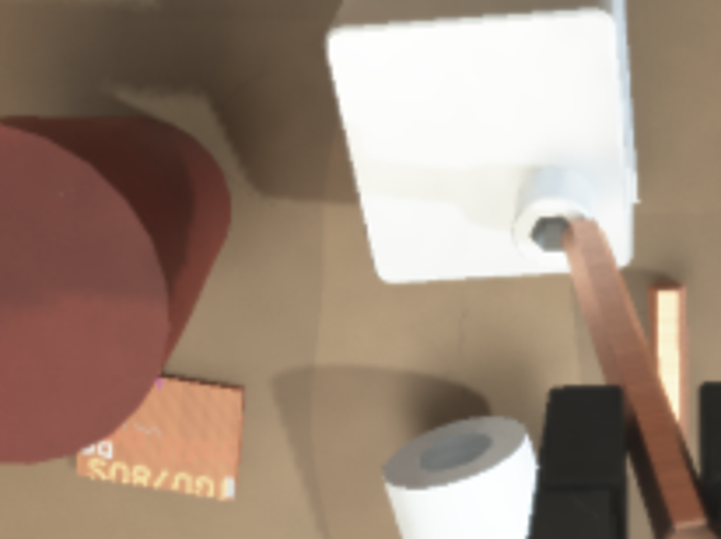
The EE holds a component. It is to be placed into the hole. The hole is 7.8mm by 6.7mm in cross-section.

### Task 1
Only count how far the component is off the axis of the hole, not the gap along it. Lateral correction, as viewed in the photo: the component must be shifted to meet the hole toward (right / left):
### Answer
Left
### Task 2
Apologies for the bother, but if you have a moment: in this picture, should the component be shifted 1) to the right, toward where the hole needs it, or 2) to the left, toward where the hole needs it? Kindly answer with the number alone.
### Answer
2
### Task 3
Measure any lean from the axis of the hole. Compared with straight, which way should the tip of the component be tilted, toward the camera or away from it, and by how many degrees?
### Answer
Toward the camera, 2°
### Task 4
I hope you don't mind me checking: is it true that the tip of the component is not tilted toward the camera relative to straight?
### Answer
Yes
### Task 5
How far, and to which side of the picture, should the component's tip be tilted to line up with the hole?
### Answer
12° to the right
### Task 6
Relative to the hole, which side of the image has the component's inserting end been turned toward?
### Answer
Left
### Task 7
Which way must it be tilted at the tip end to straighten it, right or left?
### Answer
right
